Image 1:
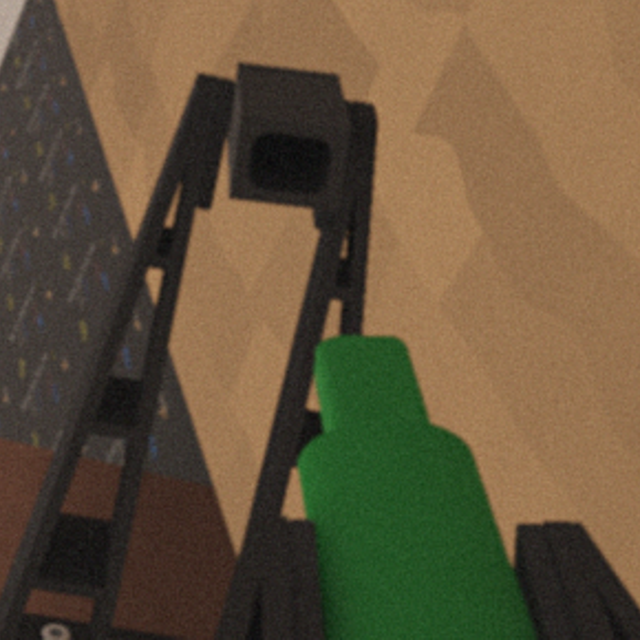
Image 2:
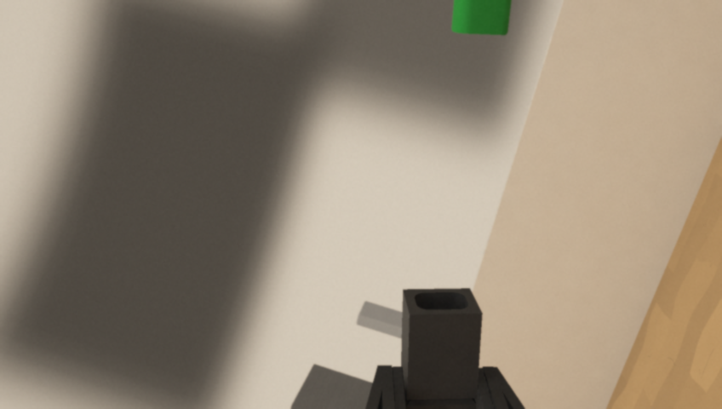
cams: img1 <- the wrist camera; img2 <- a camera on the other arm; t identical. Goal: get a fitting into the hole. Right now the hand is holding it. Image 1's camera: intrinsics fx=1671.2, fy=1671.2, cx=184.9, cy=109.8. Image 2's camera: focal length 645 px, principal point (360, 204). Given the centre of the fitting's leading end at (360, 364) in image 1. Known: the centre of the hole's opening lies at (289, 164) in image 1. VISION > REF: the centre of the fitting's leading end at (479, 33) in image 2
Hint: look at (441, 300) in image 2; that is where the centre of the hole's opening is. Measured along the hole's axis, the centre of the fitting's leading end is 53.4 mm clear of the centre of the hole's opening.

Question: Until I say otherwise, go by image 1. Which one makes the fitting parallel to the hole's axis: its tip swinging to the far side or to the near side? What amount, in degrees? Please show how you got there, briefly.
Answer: Tip at (360, 364)
30 mm back along its center line: (405, 540)
If it were straight, that would be at (391, 533)
The difference has a component of 9.1 px to the far side
At about 10.07 px/mm, that's 9.1 / 10.07 = 0.9 mm
Its rear end leans asin(0.9 / 30) = 2° that way, so its tip points to the near side
Answer: Far side, 2 deg
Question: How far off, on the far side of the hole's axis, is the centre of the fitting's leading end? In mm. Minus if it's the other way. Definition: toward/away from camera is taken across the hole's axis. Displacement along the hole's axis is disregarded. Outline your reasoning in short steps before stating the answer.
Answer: Image 1: tip at (360, 364), hole at (289, 164)
Image 2: tip at (479, 33), hole at (441, 300)
Let g be the gap along the axis, d the offset away from image 1's camera, and s the offset to the right in image 1
s ≈ 4.5 mm
In image 1 it looks 21.1 mm out along the axis: 0.37 g + 0.93 d - 0.03 s = 21.1
In image 2 it looks 48.6 mm out along the axis: 0.9 g - 0.38 d + 0.2 s = 48.6
Solving: g = 53.6 mm, d = 1.5 mm
Answer: 1.5
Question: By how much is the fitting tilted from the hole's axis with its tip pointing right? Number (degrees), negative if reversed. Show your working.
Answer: Tip at (360, 364)
30 mm back along its center line: (405, 540)
If it were straight, that would be at (391, 533)
The difference has a component of 12.3 px right
At about 11.83 px/mm, that's 12.3 / 11.83 = 1.0 mm
Its rear end leans asin(1.0 / 30) = 2° that way, so its tip points left
Answer: -2
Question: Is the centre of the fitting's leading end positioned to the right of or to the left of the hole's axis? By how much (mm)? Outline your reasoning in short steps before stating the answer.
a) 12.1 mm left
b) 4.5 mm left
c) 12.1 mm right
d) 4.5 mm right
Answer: Tip at (360, 364), hole at (289, 164)
Gap along the axis ≈ 53.4 mm
Pushed straight in, it lands at (325, 169)
Its miss has a component of 34.3 px right
Scale that way ≈ 7.61 px/mm
Offset = 34.3 / 7.61 = 4.5 mm
Answer: d
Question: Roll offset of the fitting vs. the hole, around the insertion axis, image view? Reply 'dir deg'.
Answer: ccw 7
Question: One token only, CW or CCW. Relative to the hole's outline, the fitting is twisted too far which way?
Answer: CCW
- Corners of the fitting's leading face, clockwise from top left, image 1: (317, 336), (406, 335), (403, 391), (315, 392)
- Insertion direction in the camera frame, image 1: [0.01, -0.34, 0.94]
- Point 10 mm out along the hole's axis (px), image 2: (443, 255)
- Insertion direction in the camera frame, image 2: [0.00, 0.96, 0.30]
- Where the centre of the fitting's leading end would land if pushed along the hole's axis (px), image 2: (464, 300)
